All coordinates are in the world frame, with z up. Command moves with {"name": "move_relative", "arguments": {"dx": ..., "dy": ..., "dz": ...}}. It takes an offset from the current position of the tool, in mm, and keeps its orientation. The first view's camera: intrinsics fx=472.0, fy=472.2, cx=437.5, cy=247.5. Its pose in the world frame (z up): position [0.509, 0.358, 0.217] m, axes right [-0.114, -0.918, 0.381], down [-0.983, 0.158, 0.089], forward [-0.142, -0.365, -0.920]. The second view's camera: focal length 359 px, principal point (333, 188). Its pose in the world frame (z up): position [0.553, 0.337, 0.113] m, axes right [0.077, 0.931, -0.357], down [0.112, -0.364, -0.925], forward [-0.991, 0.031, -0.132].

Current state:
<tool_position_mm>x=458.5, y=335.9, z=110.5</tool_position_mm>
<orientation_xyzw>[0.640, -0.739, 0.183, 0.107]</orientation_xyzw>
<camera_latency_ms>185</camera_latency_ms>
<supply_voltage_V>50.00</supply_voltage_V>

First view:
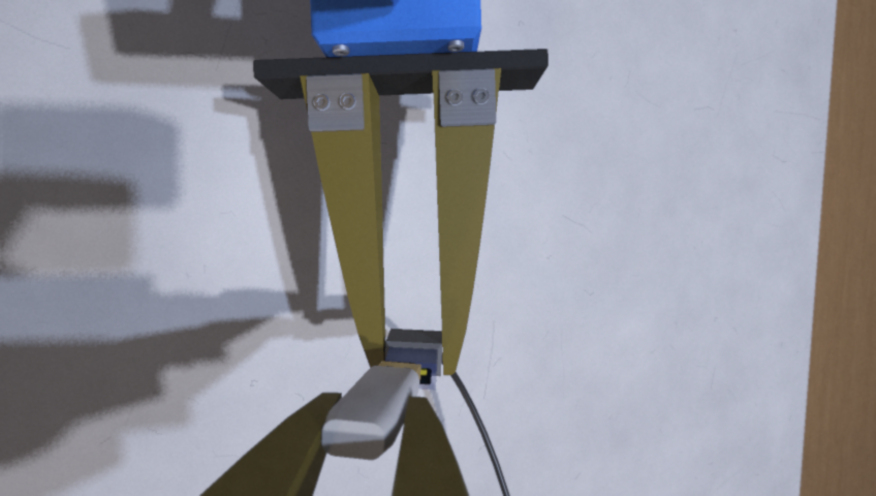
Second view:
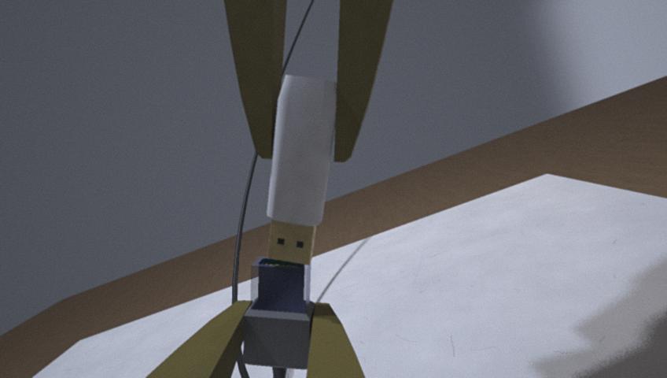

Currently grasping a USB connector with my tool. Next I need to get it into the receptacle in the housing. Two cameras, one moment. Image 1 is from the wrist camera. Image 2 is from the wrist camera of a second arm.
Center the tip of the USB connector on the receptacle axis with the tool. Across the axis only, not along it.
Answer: {"name": "move_relative", "arguments": {"dx": -2.9, "dy": -2.1, "dz": 1.0}}
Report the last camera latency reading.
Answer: 185 ms
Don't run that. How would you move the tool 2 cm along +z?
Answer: {"name": "move_relative", "arguments": {"dx": 0.0, "dy": 0.0, "dz": 20.0}}
